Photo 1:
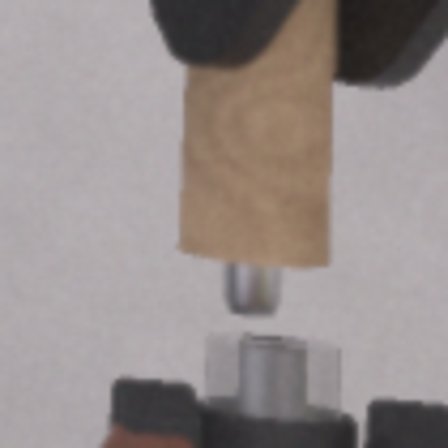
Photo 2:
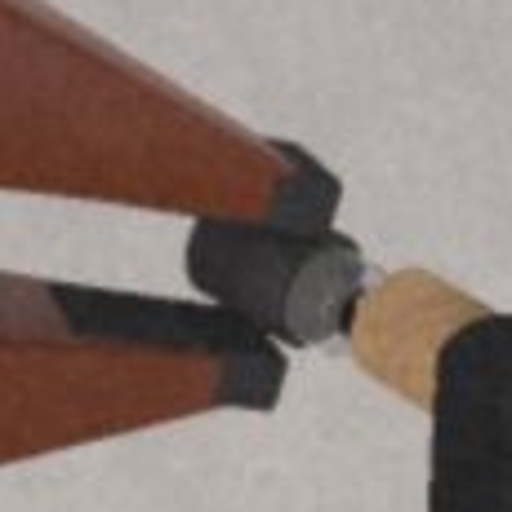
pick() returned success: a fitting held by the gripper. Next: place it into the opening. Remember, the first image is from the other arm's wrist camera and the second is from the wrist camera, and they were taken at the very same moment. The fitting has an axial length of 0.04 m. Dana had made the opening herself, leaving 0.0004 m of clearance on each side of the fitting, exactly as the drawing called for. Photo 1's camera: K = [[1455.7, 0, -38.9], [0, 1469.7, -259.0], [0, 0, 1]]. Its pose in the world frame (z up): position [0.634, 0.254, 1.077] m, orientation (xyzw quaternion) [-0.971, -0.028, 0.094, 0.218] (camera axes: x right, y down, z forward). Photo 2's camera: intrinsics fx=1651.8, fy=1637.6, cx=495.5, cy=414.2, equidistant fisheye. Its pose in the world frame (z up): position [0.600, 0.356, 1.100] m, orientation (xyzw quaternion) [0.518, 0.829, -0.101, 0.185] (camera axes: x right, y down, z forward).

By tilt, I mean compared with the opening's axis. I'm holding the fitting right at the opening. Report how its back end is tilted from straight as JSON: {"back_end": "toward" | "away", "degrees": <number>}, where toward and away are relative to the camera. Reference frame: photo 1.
{"back_end": "toward", "degrees": 5}

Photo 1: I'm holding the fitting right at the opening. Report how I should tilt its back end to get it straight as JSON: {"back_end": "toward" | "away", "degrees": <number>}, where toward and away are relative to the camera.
{"back_end": "away", "degrees": 5}

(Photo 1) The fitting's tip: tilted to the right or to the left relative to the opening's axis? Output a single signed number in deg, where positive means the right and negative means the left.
-1

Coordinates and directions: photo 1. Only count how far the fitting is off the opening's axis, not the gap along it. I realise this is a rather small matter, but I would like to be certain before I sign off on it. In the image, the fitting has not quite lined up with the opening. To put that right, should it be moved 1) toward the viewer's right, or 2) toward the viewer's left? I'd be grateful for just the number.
1
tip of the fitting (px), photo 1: (251, 313)
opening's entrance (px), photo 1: (273, 339)
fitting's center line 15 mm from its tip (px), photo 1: (256, 151)
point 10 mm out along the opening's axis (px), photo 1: (274, 230)
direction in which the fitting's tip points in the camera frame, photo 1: [-0.07, 0.98, -0.20]
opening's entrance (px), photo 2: (357, 313)
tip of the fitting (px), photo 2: (368, 303)
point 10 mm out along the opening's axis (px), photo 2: (416, 346)
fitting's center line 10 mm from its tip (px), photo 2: (423, 338)
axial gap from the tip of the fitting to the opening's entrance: 2 mm
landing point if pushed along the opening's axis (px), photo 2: (354, 296)
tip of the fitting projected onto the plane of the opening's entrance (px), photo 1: (250, 338)
